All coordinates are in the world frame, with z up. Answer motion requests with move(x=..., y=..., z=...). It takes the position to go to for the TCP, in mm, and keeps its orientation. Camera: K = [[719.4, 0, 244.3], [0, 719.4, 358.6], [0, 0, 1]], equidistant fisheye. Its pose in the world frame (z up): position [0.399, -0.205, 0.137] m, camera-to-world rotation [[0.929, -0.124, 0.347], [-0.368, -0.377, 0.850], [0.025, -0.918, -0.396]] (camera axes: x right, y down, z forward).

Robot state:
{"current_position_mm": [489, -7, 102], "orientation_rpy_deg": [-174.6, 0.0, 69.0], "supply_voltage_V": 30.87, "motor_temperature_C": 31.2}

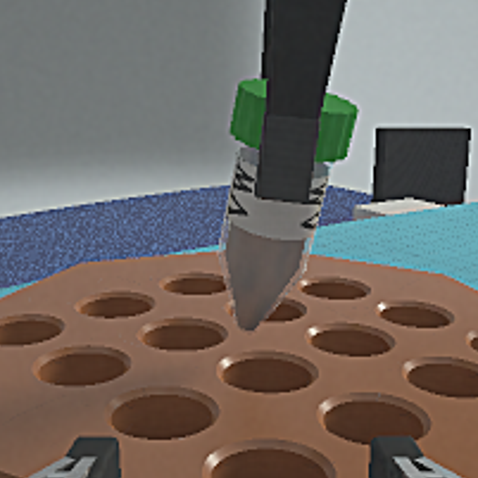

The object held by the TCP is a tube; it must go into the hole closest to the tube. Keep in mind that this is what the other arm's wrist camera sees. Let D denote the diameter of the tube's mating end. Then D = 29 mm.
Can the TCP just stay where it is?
move(x=489, y=-7, z=102)
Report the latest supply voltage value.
30.87 V
